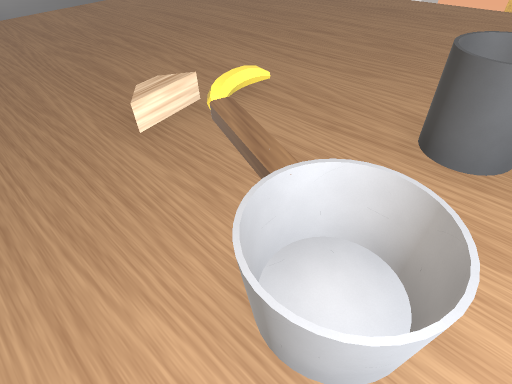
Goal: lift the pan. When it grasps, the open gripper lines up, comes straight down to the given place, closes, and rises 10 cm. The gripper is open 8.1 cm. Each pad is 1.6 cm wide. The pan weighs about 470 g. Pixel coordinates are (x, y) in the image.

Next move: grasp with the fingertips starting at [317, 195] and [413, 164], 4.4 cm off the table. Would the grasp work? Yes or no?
No
